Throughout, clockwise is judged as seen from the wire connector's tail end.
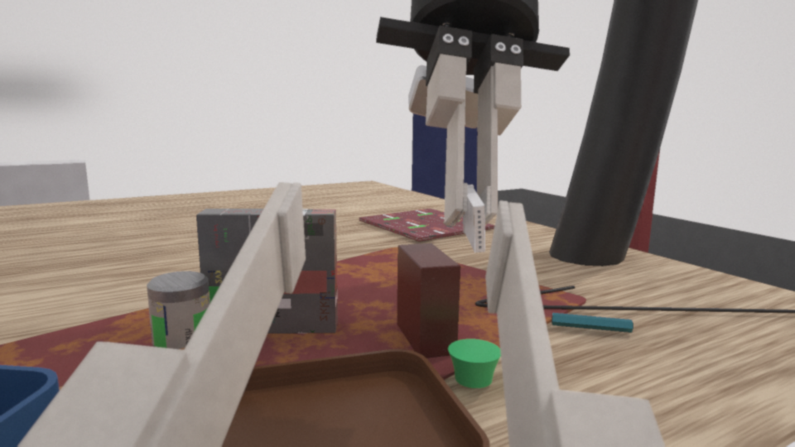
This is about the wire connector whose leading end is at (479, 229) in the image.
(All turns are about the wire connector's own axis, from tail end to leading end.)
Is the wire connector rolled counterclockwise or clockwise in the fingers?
Clockwise
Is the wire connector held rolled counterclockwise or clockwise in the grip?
Clockwise
